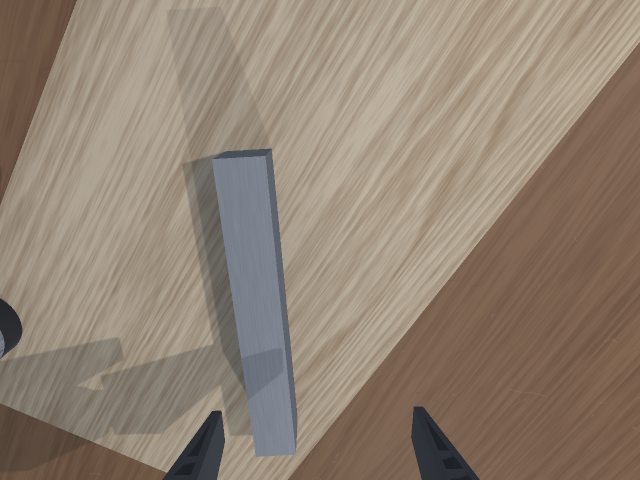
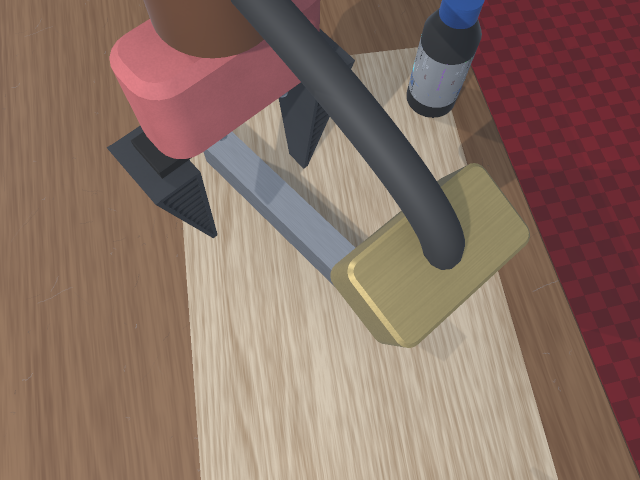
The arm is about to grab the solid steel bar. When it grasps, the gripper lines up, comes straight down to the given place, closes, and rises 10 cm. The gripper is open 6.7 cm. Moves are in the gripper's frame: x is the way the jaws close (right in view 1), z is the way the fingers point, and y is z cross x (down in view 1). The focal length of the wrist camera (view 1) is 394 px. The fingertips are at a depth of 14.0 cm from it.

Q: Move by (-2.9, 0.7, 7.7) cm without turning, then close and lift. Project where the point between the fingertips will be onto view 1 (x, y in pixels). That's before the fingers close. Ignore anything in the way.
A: (263, 326)

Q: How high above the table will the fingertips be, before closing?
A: 2.6 cm

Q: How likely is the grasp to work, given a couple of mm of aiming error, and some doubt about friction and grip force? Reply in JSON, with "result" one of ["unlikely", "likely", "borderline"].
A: {"result": "likely"}
